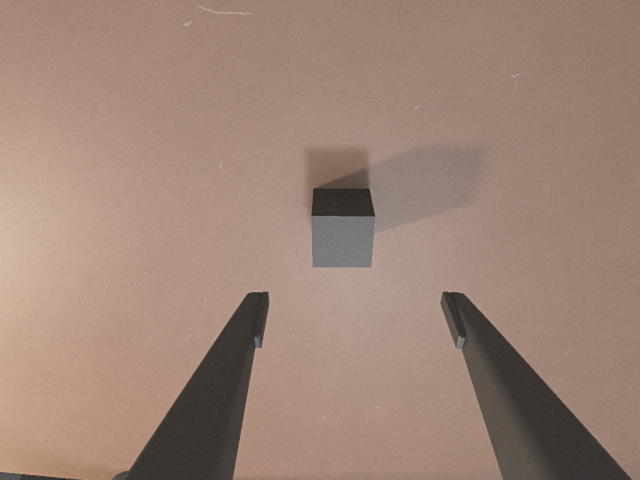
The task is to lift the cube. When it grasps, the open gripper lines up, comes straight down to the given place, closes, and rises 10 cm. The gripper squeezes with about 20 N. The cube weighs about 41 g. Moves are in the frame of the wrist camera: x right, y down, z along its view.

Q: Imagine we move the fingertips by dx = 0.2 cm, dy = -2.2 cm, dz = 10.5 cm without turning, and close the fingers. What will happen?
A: It's held firmly, and lifts cleanly.

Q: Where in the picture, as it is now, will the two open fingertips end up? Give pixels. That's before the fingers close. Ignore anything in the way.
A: (294, 237) and (393, 237)

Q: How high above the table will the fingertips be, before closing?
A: 1.7 cm
